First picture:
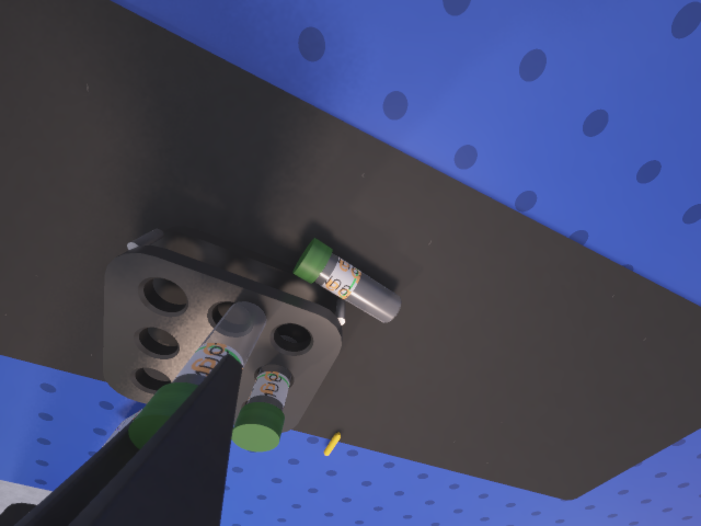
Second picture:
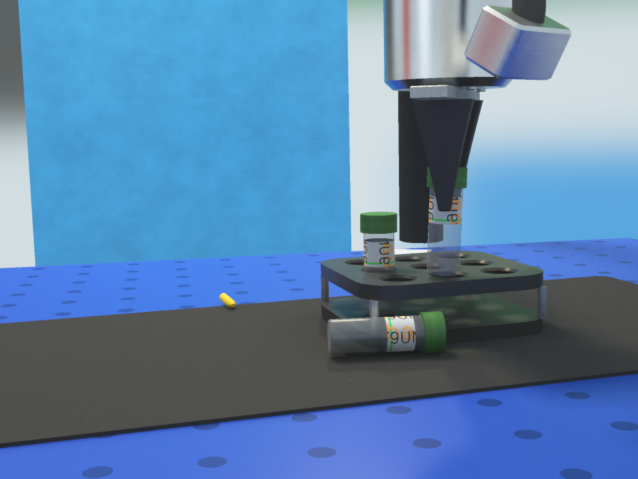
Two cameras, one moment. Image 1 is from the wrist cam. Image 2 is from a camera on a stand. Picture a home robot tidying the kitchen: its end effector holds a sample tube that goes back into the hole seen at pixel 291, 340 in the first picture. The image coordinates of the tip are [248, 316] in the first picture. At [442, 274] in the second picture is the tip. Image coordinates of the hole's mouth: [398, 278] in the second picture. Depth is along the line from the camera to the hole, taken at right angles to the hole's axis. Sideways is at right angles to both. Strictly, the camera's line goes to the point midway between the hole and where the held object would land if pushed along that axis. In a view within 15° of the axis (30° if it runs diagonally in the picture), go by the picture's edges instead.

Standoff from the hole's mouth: 1.5 mm
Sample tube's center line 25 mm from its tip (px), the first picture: [223, 354]
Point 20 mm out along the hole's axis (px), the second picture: [398, 241]
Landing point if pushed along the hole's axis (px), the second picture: [442, 277]
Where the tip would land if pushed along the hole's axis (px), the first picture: [249, 314]
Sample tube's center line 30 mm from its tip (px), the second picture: [445, 219]
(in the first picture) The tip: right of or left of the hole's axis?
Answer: Left
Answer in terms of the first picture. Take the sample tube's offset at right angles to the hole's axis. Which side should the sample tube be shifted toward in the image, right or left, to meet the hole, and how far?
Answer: Right, 23.0 mm
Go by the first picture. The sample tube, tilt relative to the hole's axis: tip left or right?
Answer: Right
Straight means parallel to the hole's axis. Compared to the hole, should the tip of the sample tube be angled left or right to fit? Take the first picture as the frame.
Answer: Left.
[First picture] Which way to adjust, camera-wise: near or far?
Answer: Far.
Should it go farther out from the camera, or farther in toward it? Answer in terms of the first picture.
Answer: Farther out from the camera, 6.6 mm.
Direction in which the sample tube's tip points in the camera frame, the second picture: [-0.02, 0.99, 0.15]
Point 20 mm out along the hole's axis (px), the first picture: [282, 372]
